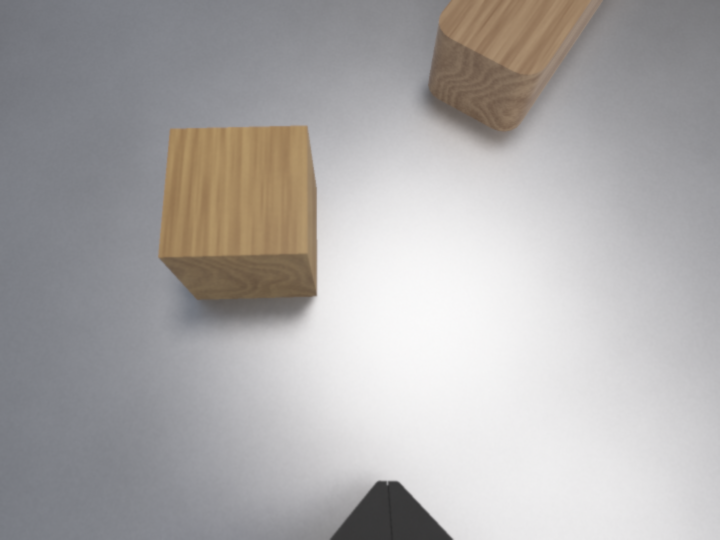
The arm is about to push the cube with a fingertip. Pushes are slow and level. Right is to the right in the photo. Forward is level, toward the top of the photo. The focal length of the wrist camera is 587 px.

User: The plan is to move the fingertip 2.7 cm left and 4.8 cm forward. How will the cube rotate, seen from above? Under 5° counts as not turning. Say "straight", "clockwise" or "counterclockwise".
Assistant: straight

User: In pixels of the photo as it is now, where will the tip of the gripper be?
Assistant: (266, 267)

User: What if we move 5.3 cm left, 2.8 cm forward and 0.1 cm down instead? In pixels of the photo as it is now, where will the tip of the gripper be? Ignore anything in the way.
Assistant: (148, 354)
